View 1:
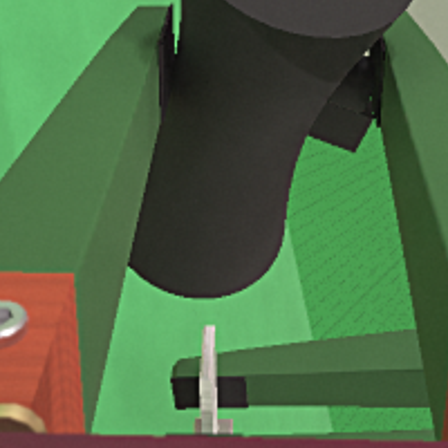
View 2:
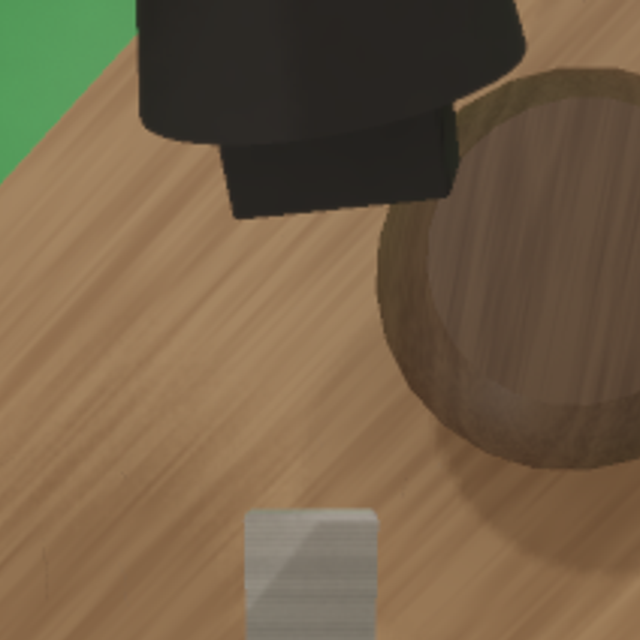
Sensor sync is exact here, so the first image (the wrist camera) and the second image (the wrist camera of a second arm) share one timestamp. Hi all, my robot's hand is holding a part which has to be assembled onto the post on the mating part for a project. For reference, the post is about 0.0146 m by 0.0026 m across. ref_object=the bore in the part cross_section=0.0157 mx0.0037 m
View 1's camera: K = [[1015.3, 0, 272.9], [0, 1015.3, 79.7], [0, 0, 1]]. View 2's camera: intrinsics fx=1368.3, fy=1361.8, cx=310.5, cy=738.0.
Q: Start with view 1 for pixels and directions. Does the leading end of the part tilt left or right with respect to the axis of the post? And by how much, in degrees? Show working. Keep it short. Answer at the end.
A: Leading end at [186, 241]
50 mm back along its center line: [244, 92]
If it were straight, that would be at [176, 48]
The difference has a component of 65.0 px right
At about 5.85 px/mm, that's 65.0 / 5.85 = 11.1 mm
Its back end leans asin(11.1 / 50) = 13° that way, so its leading end points left
So: Left, 13°

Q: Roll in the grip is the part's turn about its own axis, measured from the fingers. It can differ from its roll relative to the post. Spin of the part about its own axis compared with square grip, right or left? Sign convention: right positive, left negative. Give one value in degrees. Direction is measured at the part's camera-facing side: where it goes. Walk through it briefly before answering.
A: Across its leading end, its midline runs from [164, 233] to [209, 249]
Square in the fingers, that would run from [162, 237] to [210, 244]
So it's rolled about 13° left
So: -13

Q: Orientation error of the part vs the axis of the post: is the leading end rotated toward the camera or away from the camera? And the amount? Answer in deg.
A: Away, 12°

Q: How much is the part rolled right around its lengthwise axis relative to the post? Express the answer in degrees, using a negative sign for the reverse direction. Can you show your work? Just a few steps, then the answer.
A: Across its leading end, its midline runs from [164, 233] to [209, 249]
Matched to the post, that would run from [163, 237] to [210, 245]
So it's rolled about 12° left
So: -12

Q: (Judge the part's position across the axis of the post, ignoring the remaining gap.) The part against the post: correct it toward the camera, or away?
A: toward the camera

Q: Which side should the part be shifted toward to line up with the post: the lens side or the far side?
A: the lens side
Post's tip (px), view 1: [207, 351]
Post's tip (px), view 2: [311, 511]
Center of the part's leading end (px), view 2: [347, 191]
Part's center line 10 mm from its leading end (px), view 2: [331, 87]
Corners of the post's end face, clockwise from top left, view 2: [250, 509], [371, 509], [372, 513], [249, 513]
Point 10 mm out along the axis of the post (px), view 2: [311, 420]
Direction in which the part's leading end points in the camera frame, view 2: [0.17, 0.75, 0.64]
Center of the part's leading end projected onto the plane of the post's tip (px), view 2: [343, 501]
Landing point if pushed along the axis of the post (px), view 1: [192, 337]
